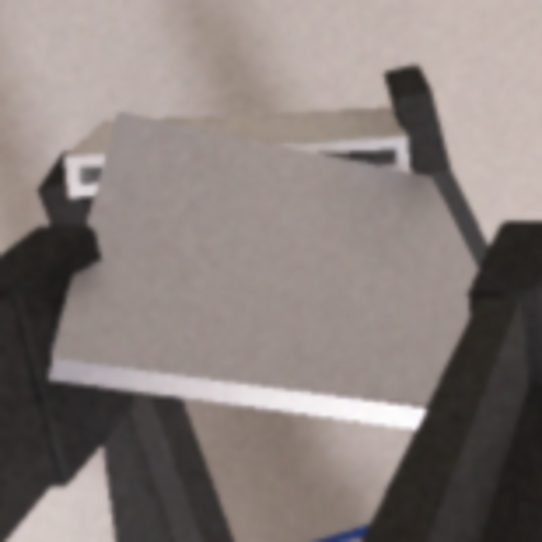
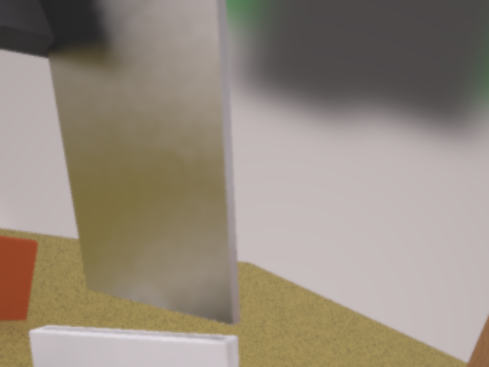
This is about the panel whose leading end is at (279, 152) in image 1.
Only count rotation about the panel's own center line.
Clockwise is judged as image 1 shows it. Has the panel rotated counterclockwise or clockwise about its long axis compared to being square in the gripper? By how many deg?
clockwise, 21.7°
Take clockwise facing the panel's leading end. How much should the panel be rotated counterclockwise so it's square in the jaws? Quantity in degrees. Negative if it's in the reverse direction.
-21.7
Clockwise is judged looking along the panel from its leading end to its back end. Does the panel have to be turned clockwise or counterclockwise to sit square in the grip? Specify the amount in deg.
clockwise, 21.7°
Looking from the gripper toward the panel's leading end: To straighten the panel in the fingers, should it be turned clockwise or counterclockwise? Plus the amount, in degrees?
counterclockwise, 21.7°
